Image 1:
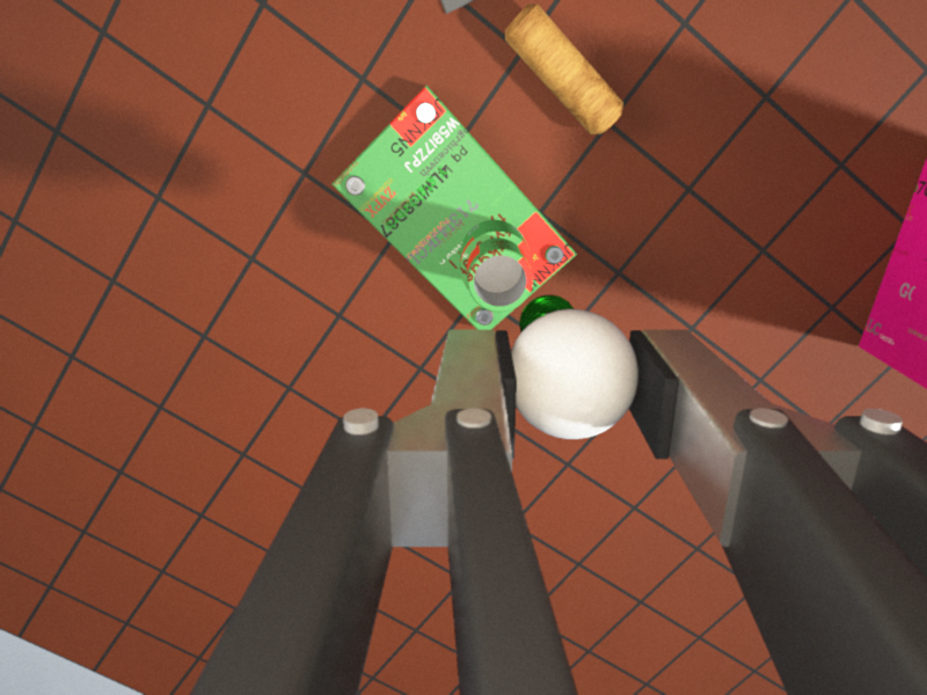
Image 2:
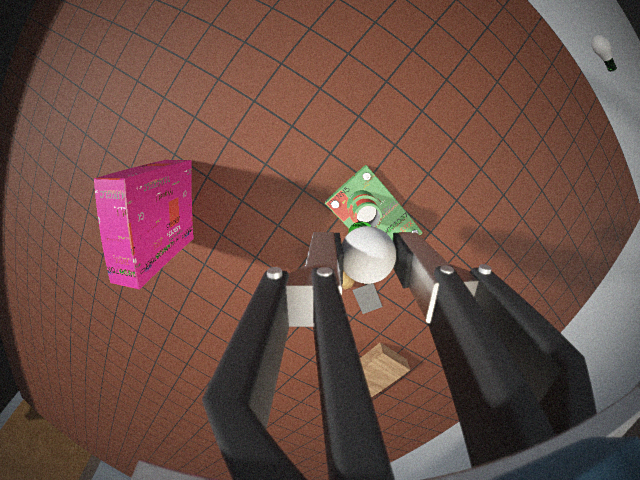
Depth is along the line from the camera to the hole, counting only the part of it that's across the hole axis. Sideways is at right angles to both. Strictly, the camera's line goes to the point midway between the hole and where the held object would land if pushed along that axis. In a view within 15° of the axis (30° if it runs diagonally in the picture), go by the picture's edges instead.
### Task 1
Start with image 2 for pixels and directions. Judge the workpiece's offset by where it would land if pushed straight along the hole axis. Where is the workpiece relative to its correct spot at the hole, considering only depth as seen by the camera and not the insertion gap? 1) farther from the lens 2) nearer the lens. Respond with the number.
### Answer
2

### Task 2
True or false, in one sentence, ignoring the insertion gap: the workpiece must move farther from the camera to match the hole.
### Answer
True, it must move farther from the camera.

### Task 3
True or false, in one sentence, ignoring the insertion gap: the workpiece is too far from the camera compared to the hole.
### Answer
False, it is not too far from the camera.

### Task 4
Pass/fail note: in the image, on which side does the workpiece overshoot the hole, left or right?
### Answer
Left

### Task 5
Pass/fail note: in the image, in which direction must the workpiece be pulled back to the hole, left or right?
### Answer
Right

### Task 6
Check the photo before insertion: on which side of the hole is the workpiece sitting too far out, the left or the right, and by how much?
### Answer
The left, 8 mm
